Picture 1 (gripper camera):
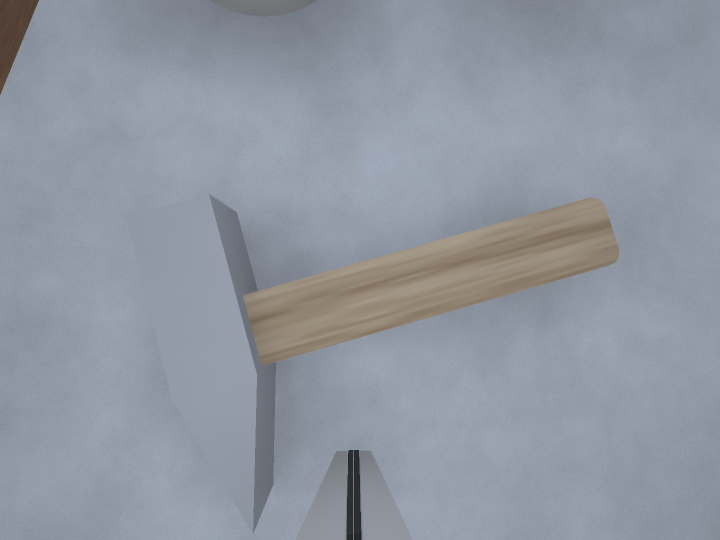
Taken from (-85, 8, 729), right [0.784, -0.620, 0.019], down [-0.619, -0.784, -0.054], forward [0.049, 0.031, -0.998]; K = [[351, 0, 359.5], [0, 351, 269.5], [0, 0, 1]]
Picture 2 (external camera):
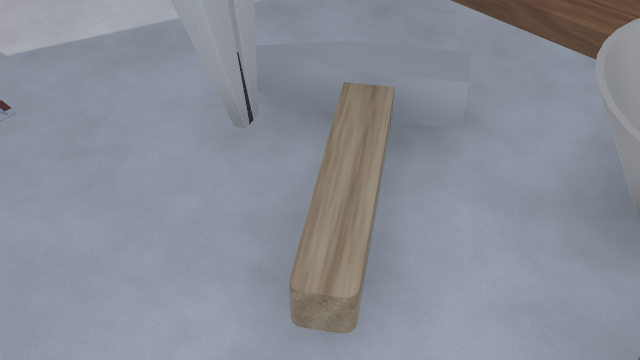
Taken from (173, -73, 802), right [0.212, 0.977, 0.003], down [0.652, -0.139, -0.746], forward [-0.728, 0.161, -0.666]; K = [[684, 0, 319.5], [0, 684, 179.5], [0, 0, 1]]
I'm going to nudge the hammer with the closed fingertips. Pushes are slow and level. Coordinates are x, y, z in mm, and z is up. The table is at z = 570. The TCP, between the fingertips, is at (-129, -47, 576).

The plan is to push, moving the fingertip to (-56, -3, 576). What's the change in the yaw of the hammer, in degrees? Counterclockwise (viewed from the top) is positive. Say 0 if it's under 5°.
16

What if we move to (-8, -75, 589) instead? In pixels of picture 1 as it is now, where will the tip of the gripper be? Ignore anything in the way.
(632, 333)
